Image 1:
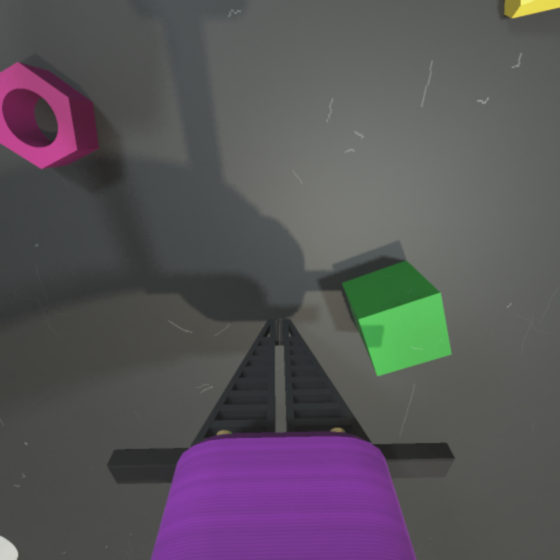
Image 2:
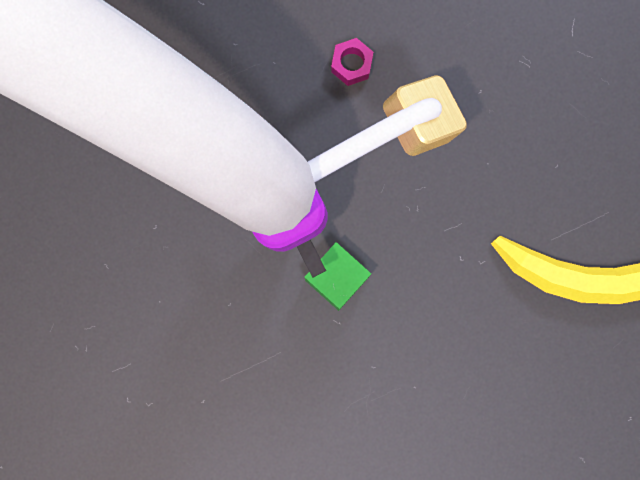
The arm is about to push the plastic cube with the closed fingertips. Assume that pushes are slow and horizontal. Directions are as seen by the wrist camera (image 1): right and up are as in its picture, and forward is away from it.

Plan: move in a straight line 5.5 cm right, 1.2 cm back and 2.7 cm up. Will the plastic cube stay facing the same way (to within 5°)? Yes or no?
No
